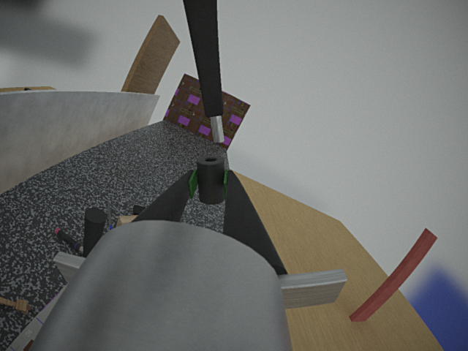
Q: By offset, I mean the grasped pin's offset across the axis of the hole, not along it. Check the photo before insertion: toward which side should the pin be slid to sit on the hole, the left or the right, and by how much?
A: The left, 6 mm
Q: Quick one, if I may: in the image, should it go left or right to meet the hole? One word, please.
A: left
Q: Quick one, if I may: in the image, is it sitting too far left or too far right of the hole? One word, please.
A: right
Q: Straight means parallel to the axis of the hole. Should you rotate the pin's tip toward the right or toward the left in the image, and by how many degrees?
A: Toward the left, 7°
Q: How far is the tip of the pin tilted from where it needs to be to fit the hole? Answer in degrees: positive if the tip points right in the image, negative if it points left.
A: +7°
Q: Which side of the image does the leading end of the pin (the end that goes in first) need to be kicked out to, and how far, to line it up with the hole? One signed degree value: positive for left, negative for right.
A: 7°
